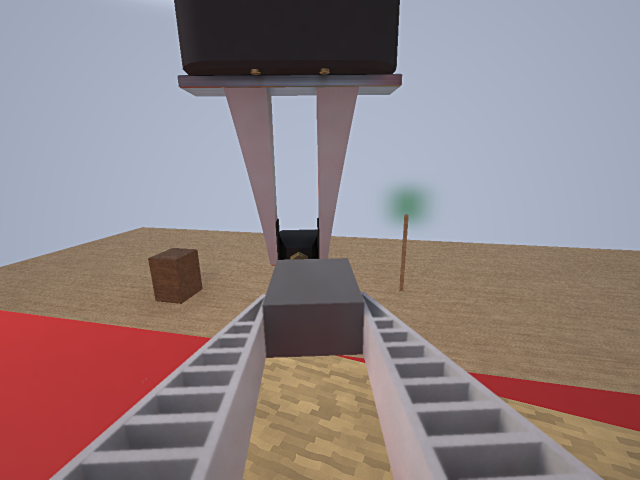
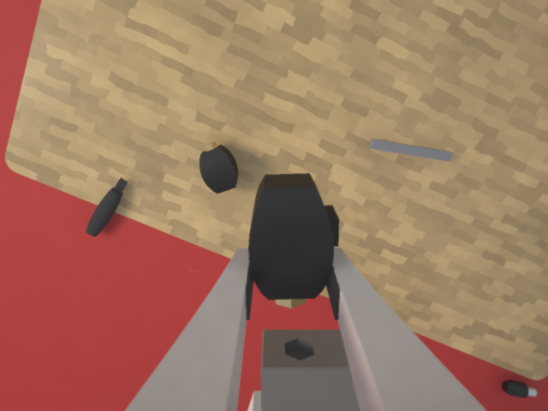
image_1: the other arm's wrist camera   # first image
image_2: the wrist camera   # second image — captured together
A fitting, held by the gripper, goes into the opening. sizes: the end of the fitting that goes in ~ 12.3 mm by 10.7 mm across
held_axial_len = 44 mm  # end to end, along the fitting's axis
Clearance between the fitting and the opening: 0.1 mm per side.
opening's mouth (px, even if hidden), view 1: (304, 276)
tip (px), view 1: (299, 264)
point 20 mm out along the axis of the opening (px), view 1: (305, 264)
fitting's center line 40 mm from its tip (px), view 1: (299, 245)
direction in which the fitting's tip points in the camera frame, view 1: [0.07, 0.27, -0.96]
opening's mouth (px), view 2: (299, 348)
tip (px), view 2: (290, 299)
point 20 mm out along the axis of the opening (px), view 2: (300, 302)
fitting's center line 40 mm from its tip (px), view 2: (288, 191)
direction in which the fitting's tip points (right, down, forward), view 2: [0.03, 0.95, 0.31]
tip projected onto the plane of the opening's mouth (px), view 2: (289, 348)
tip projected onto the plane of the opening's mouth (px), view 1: (297, 277)
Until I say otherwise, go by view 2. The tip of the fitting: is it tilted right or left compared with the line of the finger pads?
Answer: right
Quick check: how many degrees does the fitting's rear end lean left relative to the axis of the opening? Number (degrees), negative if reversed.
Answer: 2
